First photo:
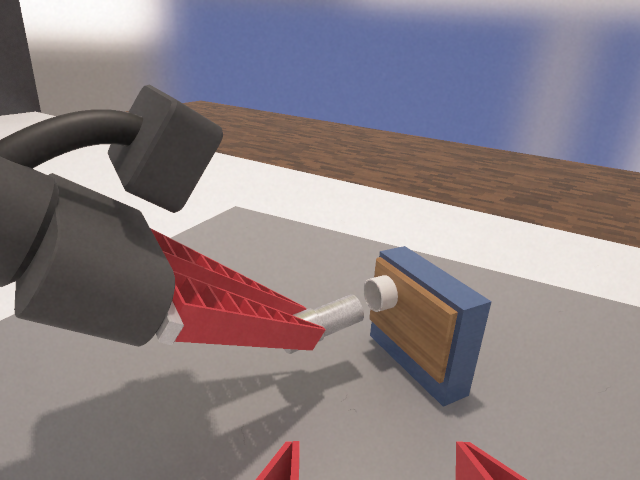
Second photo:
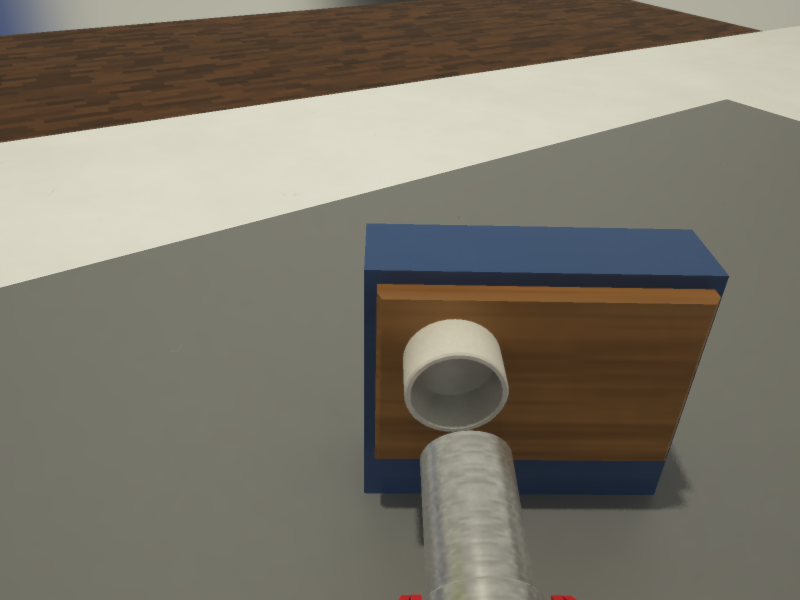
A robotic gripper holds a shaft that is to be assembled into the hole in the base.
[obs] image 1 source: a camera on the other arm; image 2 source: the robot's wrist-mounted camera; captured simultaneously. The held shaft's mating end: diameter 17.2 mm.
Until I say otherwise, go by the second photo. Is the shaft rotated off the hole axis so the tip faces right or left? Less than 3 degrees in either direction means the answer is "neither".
neither
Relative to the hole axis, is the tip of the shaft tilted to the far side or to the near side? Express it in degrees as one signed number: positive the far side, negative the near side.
-8
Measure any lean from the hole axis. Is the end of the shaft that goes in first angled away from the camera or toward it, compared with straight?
toward
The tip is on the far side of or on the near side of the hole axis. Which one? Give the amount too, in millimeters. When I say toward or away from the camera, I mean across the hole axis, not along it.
Far side, 5.1 mm
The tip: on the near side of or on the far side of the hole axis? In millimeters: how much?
Far side, 5.1 mm
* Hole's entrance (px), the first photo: [372, 295]
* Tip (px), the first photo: [356, 307]
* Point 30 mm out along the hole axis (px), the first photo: [330, 306]
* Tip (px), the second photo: [465, 459]
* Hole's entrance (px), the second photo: [456, 395]
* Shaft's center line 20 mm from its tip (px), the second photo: [477, 560]
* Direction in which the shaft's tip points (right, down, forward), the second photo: [-0.02, -0.66, 0.75]
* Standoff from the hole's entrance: 12.3 mm
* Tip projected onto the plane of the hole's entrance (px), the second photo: [460, 413]
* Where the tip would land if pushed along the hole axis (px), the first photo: [372, 303]
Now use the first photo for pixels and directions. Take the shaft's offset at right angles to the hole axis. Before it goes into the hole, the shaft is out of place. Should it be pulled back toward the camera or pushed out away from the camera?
Pulled back
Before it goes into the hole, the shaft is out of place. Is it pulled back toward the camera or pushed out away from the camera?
Pushed out
